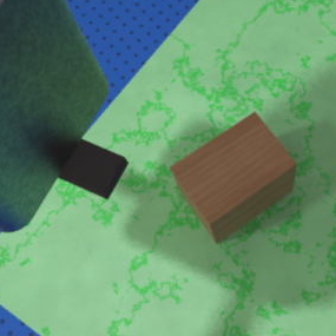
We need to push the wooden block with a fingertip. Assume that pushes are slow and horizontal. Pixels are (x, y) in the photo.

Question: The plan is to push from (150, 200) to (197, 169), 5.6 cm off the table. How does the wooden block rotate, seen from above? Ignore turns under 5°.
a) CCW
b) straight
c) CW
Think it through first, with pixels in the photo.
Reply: In the photo, it goes mostly right.
The center of mass is at (235, 179). Projected to the push's height, it's at (233, 168).
The push's line passes above the center of mass.
Pushing right, above the center of mass, turns it clockwise.
Answer: c
